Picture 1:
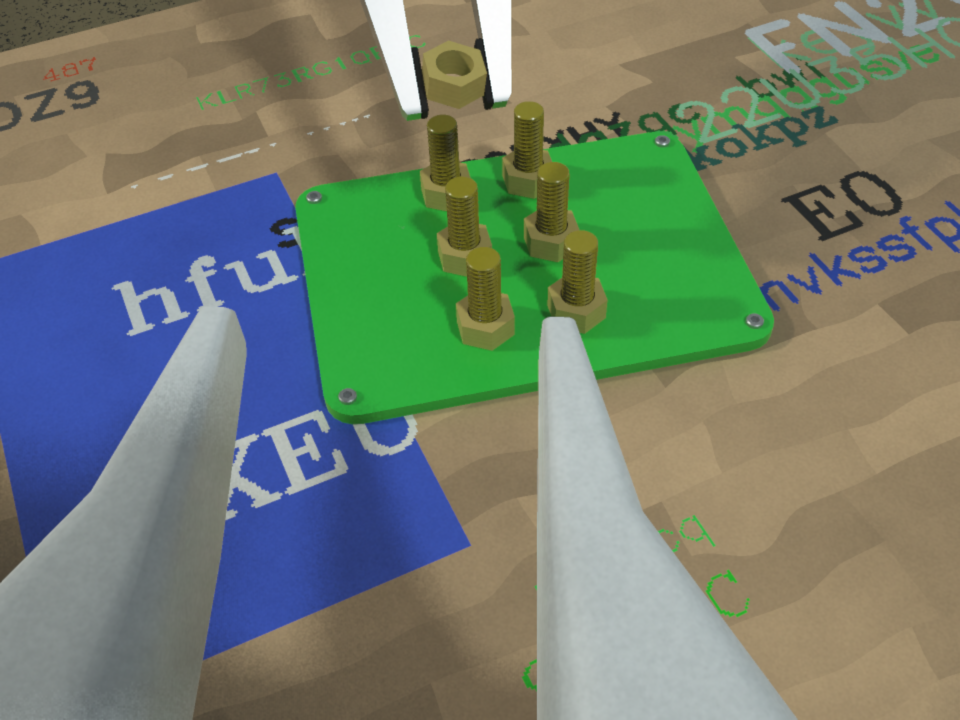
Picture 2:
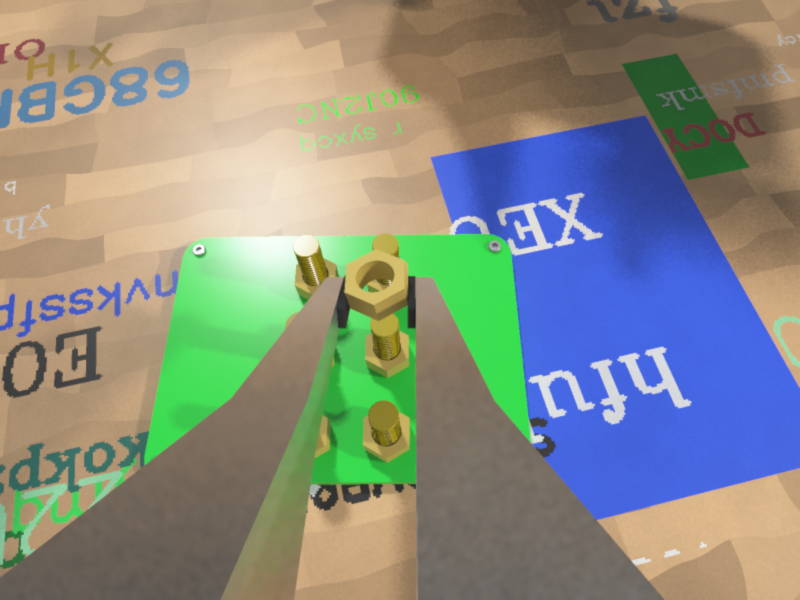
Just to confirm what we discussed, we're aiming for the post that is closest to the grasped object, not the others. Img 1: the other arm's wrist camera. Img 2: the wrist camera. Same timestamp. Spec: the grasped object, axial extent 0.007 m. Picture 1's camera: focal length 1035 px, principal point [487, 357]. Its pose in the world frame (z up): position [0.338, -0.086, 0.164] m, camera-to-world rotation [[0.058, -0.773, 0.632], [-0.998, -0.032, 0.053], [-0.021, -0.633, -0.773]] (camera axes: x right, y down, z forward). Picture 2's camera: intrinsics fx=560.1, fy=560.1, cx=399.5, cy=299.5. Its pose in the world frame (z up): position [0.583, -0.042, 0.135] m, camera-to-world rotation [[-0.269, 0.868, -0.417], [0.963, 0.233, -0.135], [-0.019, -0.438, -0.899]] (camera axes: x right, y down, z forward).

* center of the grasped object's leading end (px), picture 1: [452, 86]
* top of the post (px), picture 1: [461, 186]
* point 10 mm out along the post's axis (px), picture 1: [459, 154]
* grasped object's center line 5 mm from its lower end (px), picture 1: [454, 69]
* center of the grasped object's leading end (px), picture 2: [379, 293]
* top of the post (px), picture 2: [384, 323]
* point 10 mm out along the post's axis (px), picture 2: [382, 307]
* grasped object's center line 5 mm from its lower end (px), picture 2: [376, 281]
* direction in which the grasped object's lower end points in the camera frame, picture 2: [0.12, 0.55, 0.83]
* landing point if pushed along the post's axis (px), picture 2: [384, 337]
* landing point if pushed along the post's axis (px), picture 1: [457, 175]
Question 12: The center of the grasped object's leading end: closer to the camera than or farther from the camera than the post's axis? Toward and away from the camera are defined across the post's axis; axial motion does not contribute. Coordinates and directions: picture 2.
closer
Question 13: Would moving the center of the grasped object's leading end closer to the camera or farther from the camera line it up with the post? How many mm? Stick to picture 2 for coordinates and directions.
4 mm farther
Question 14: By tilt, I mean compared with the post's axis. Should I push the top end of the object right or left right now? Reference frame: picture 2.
Right
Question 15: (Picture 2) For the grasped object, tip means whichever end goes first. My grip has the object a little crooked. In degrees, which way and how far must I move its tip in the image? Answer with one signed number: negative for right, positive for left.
5°
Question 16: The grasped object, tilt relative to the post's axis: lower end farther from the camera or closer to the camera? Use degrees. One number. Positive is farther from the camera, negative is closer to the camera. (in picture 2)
-8
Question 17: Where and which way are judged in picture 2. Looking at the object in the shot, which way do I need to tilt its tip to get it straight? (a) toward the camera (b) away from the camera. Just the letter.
b
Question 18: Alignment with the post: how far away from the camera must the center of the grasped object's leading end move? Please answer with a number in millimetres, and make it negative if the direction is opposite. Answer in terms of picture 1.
-4
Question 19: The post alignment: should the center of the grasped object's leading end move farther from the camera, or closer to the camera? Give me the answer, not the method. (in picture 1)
closer
